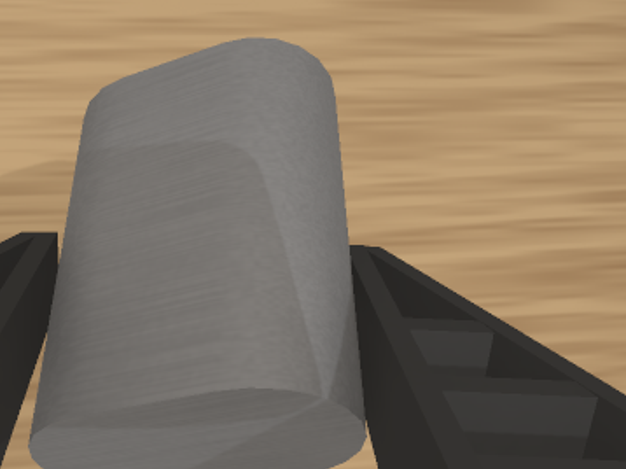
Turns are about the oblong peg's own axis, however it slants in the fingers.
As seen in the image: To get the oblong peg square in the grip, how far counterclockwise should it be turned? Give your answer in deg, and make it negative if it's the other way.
-27
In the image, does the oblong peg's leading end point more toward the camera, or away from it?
away
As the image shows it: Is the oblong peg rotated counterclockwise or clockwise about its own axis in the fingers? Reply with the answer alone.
counterclockwise
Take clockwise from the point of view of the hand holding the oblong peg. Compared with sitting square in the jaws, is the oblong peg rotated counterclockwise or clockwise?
counterclockwise
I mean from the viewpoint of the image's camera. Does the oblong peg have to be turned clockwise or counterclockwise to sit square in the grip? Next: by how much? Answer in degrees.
27° clockwise
